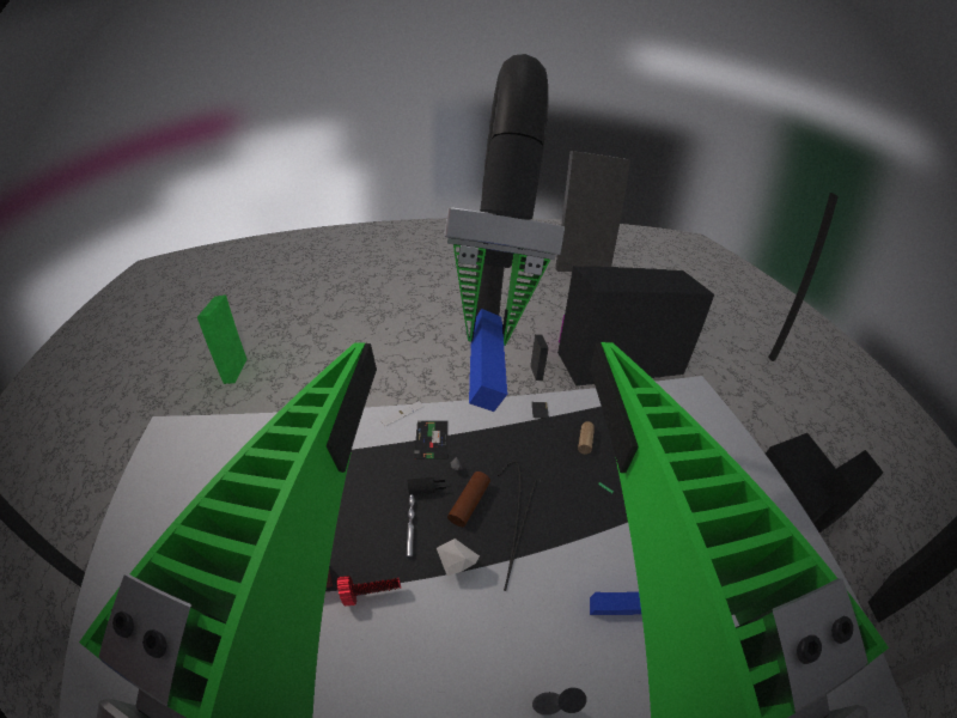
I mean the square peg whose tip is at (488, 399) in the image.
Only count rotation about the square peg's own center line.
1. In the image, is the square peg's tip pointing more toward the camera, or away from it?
toward

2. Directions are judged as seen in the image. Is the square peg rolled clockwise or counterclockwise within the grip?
clockwise

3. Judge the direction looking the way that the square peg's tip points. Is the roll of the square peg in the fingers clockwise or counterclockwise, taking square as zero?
counterclockwise

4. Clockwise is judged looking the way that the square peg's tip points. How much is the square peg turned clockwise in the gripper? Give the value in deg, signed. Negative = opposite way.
-17
